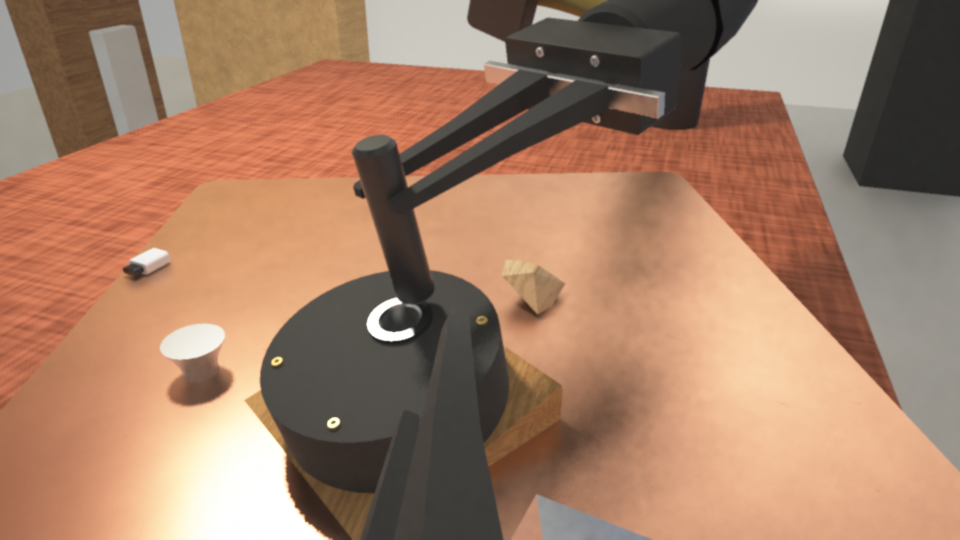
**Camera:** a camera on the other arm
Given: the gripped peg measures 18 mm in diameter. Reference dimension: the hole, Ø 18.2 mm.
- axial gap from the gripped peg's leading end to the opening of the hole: 5 mm
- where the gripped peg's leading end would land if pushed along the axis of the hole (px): (418, 303)
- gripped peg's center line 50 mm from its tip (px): (389, 201)
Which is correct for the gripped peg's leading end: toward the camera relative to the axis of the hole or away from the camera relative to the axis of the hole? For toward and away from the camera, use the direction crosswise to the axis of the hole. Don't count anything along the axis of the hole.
away
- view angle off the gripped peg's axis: 54°
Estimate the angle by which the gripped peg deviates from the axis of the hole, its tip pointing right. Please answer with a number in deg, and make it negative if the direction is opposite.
1
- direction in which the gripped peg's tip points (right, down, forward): [0.17, 0.80, 0.58]
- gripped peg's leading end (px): (416, 295)
